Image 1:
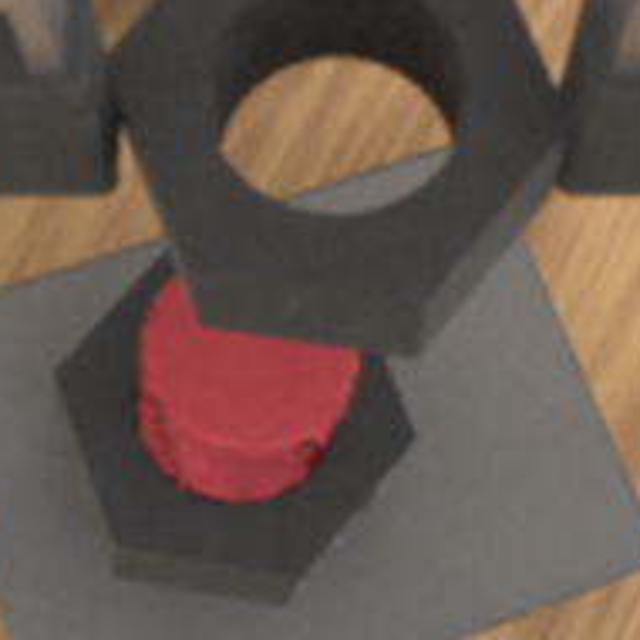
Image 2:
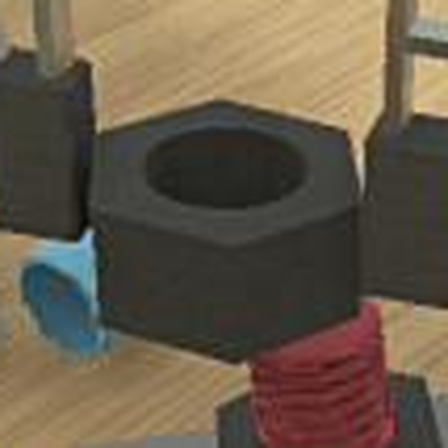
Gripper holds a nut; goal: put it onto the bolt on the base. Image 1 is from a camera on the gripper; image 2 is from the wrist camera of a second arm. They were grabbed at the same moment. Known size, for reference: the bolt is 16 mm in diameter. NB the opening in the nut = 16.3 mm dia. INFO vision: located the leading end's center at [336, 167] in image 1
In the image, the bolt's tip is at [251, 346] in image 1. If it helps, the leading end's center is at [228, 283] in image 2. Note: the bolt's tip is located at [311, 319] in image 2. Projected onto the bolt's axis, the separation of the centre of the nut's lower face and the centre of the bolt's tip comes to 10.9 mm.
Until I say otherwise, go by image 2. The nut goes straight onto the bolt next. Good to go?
No. Tilt the nut's top 7° left, pivoting on its leading end. Shift the nut 8.2 mm right and 7.1 mm to the far side. Then guide it straight on.
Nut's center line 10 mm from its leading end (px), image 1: [336, 112]
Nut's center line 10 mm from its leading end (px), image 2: [226, 198]
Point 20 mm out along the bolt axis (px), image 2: [290, 161]
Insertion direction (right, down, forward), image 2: [0.05, 0.80, 0.60]
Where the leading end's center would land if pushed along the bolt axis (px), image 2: [243, 367]
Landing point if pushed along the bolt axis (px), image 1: [319, 224]
